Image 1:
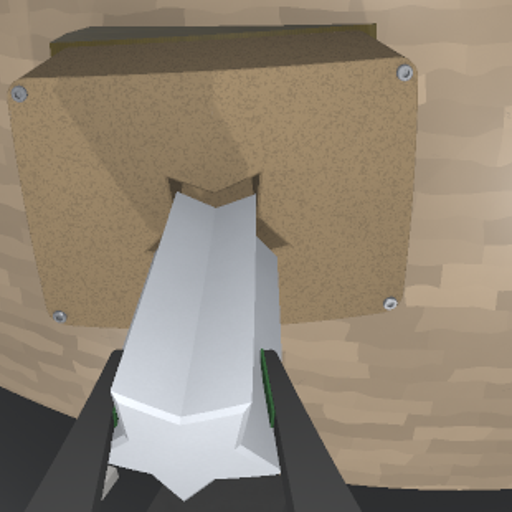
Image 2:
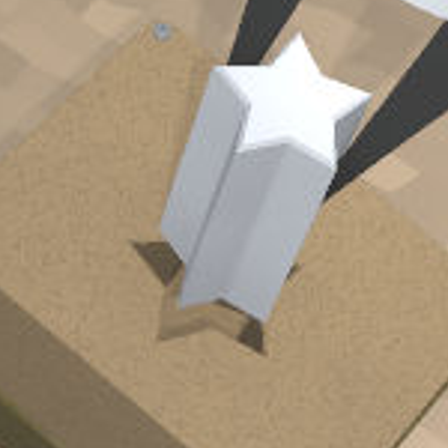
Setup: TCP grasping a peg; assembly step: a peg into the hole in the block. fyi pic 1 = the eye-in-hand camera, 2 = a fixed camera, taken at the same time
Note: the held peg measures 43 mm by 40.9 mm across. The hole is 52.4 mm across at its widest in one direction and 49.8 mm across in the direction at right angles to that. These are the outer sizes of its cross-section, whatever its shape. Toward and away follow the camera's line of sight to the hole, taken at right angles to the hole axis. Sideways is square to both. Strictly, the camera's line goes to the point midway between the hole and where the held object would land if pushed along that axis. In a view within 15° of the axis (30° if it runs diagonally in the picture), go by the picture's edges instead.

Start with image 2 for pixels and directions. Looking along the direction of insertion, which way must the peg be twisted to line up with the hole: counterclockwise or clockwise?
counterclockwise
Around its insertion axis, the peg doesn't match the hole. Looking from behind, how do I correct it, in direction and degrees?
Counter-clockwise by 3°
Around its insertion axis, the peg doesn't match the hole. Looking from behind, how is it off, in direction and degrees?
Clockwise by 3°
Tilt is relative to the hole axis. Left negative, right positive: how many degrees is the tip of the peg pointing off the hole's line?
3°
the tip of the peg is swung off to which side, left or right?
right
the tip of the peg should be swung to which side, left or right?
left
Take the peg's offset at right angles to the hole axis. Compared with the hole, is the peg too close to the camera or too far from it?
Too far
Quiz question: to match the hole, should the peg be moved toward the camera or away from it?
Toward it
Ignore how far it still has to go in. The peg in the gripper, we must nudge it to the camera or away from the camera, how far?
To the camera, 2.2 mm.
